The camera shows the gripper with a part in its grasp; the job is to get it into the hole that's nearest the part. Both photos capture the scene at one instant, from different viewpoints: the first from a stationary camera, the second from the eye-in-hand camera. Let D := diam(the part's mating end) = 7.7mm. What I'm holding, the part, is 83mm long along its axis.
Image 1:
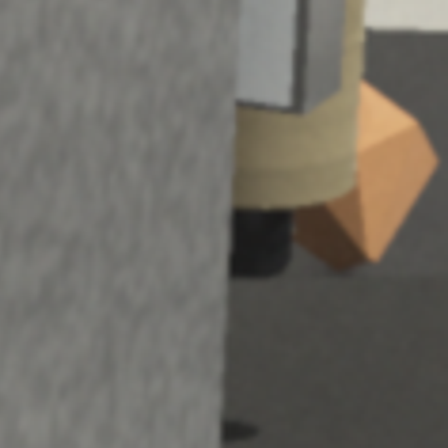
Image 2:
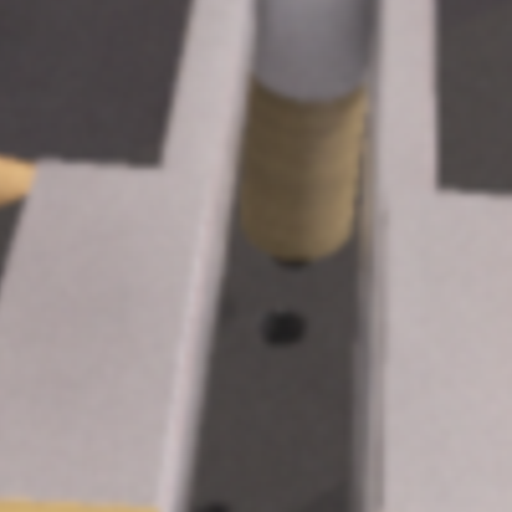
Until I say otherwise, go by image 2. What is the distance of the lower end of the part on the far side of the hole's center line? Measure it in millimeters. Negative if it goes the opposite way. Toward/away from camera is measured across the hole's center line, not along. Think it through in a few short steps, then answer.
Image 2: lower end at (293, 253), hole at (280, 326)
Image 1: lower end at (243, 266), hole at (206, 427)
Let g be the gap along the axis, d the offset away from image 2's camera, and s the offset to the right in image 2
s ≈ 1.3 mm
In image 2 it looks 11.5 mm out along the axis: 0.73 g + 0.68 d = 11.5
In image 1 it looks 13.1 mm out along the axis: 0.97 g + 0.24 d - 0.08 s = 13.1
Solving: g = 12.8 mm, d = 3.1 mm
=> 3.1
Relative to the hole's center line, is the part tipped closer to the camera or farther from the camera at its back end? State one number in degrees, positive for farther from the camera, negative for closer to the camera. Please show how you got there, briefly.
If it were straight, the part would be seen about 50° from end-on
It's seen about 44° from end-on
Its back end leans 50 - 44 = 6° closer to the camera, so its lower end points farther from the camera
=> -6
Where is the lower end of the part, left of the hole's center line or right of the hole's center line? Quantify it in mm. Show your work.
Lower end at (293, 253), hole at (280, 326)
Gap along the axis ≈ 13.0 mm
Pushed straight in, it lands at (289, 315)
Its miss has a component of 8.3 px right
Scale that way ≈ 6.23 px/mm
Offset = 8.3 / 6.23 = 1.3 mm
=> right, 1.3 mm
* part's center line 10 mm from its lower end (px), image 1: (249, 147)
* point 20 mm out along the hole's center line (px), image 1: (221, 184)
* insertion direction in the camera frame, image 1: [-0.05, 0.97, 0.24]
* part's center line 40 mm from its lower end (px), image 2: (310, 55)
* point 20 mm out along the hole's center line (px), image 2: (285, 229)
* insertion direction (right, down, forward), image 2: [-0.11, 0.84, 0.53]
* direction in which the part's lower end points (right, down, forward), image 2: [-0.14, 0.77, 0.62]
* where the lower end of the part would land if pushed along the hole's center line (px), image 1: (233, 422)
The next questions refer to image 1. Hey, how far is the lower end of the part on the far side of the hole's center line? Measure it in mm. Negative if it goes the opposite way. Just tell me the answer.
2.2
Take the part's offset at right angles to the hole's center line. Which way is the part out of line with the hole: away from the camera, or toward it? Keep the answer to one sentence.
It is out of line away from the camera.
